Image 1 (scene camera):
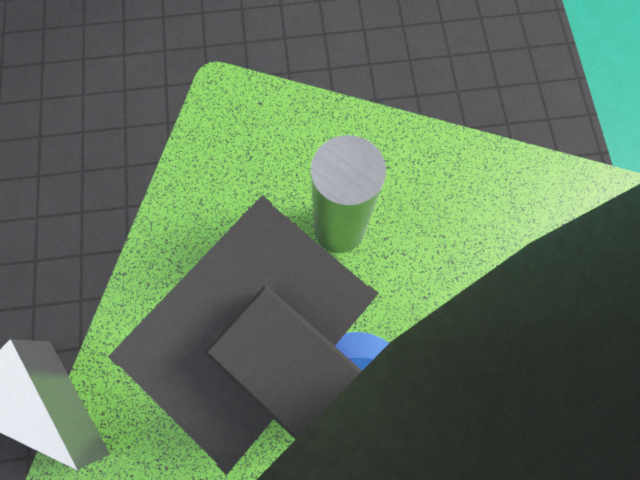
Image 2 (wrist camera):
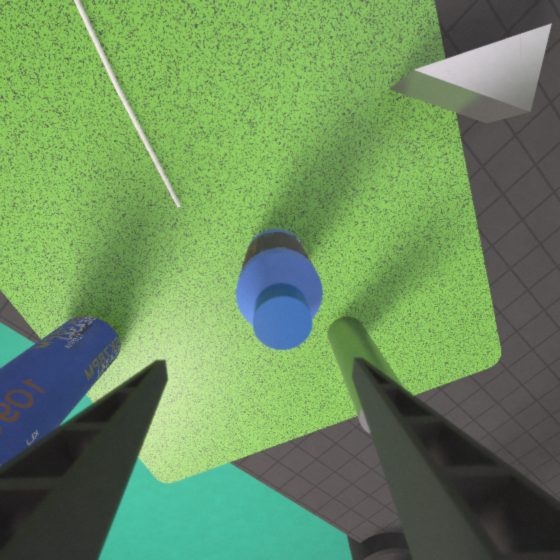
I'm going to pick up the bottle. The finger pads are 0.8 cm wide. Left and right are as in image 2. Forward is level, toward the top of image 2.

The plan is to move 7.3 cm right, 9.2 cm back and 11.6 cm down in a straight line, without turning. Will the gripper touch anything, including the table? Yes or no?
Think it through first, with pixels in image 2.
Path of the gripper's tip: (261, 368) to (353, 373)
Height above the table: 15.8 cm to 4.1 cm
After 9.7 cm, a finger hits the solid steel cylinder at (390, 391).
Answer: Yes
